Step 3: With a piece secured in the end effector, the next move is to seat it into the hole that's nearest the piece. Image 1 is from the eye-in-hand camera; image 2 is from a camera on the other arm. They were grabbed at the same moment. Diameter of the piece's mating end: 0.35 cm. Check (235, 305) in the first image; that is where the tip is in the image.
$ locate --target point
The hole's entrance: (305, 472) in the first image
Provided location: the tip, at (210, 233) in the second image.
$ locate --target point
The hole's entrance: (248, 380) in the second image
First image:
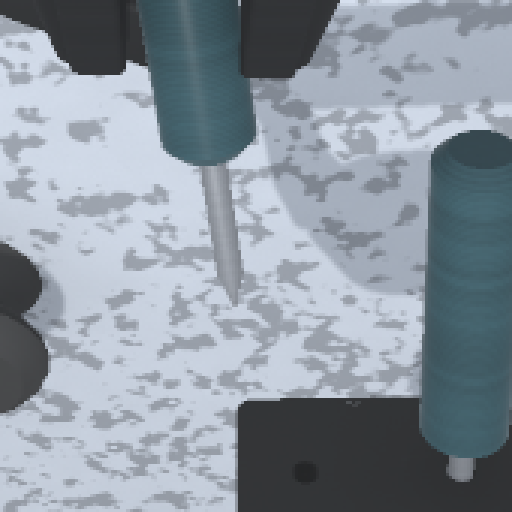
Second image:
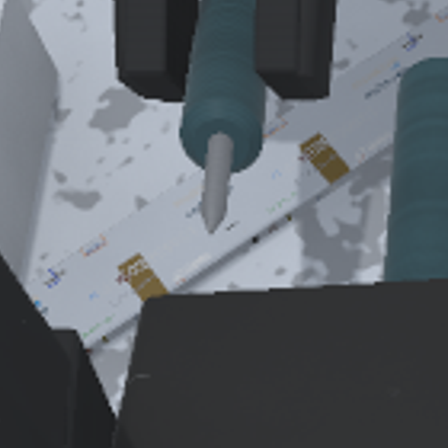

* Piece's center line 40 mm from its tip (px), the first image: (192, 29)
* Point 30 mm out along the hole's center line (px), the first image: (302, 312)
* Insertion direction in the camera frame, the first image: [0.06, 0.85, 0.53]
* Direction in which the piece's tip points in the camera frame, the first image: [0.15, 0.90, 0.40]
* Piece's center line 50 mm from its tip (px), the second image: (230, 58)
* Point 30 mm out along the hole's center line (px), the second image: (272, 215)
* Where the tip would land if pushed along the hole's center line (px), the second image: (181, 395)
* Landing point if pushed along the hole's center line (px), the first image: (243, 462)

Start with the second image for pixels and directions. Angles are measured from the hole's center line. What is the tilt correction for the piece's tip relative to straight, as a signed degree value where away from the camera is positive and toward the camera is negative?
+9.0°

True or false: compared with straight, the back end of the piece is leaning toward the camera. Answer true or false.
false

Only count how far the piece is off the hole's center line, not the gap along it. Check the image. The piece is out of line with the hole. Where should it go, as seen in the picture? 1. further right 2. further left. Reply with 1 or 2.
1

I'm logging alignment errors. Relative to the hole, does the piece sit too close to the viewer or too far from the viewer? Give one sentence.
It sits too far from the viewer.

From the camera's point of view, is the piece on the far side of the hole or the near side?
The far side

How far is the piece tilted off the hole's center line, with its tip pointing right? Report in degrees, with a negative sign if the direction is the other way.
2.4

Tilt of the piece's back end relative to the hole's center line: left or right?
Left
